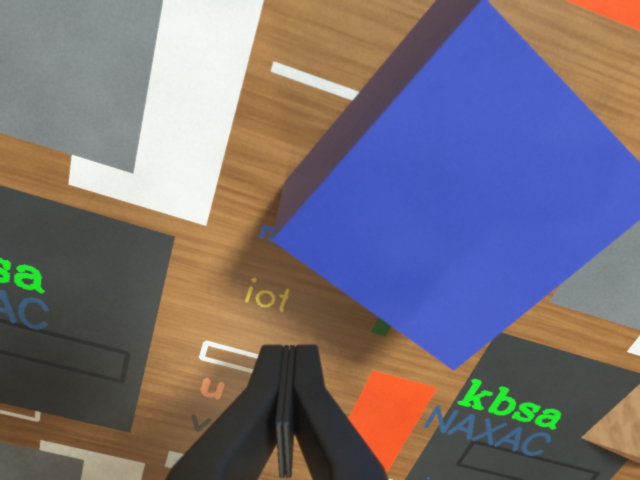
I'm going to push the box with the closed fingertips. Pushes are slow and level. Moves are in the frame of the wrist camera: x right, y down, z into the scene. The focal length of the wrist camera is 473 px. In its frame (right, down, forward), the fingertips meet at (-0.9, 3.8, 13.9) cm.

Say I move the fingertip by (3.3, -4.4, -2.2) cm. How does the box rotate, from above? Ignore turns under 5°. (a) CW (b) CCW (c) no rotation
a
